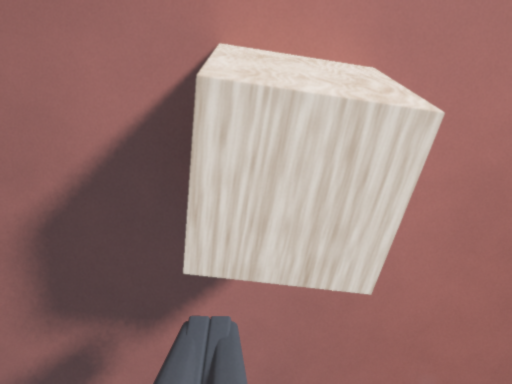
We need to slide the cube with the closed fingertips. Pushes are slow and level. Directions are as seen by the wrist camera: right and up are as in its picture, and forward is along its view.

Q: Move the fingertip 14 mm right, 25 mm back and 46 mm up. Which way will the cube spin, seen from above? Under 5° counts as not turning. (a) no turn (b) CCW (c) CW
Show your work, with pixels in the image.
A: The push goes from (211, 334) to (248, 210).
In the image, it goes mostly up.
The center of mass is at (289, 159). Projected to the push's height, it's at (293, 180).
The push's line passes left of the center of mass.
Pushing up, left of the center of mass, turns it clockwise.
Answer: c
